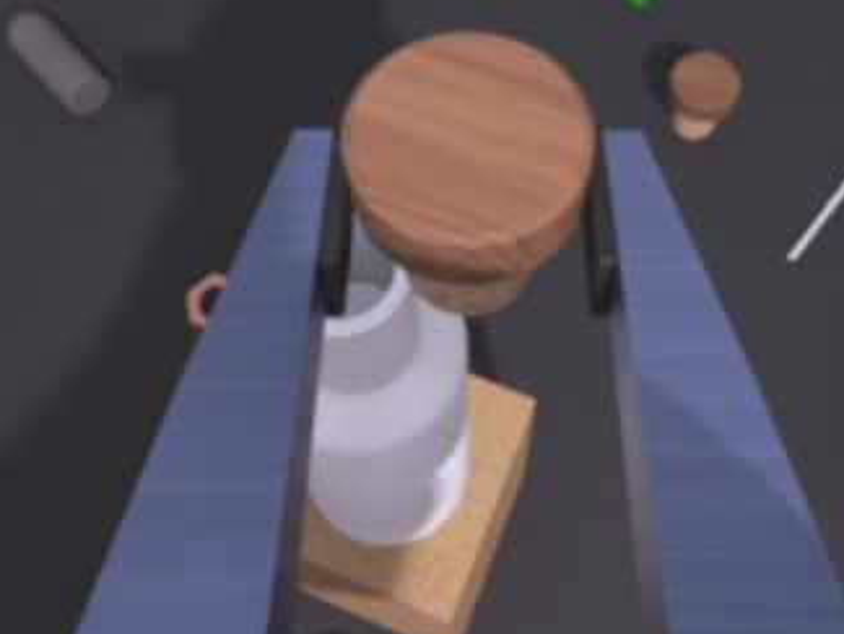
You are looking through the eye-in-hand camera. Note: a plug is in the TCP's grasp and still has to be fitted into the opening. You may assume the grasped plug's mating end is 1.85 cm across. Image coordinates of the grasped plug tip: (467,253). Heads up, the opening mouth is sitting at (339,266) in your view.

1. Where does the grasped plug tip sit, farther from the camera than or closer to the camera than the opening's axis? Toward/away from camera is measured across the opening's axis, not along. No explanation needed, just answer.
Closer

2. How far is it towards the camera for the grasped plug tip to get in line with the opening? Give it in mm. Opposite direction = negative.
-20

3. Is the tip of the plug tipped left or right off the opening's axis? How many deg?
0°

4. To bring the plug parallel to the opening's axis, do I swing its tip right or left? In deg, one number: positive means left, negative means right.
0
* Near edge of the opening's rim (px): (345,319)
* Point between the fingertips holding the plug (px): (467,153)
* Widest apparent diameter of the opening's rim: 115 px
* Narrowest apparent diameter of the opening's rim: 104 px
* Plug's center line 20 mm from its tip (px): (467,176)
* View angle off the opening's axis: 25°
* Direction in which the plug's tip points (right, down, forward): [0.00, 0.51, 0.86]
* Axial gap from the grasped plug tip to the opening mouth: 43 mm
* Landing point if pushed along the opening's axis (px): (468,365)
